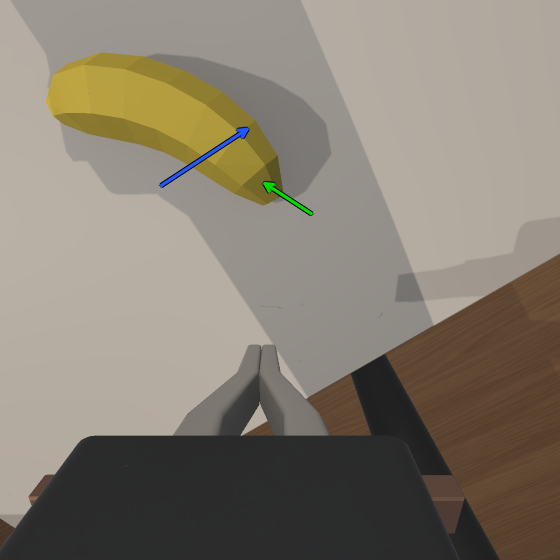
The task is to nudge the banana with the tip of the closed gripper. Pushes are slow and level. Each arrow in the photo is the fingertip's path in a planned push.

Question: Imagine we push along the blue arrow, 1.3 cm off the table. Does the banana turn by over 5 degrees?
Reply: Yes.
